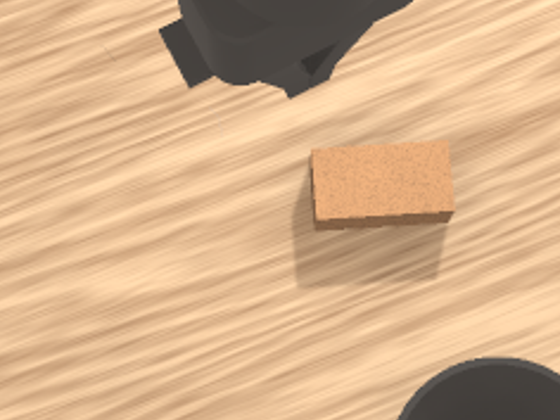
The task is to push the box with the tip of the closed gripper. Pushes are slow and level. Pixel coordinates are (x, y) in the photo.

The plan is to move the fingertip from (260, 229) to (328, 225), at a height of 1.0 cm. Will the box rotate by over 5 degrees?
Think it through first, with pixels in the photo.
In the photo, it goes mostly right.
The center of mass is at (380, 186).
The push's line passes below the center of mass.
Pushing right, below the center of mass, turns it counterclockwise.
Answer: Yes
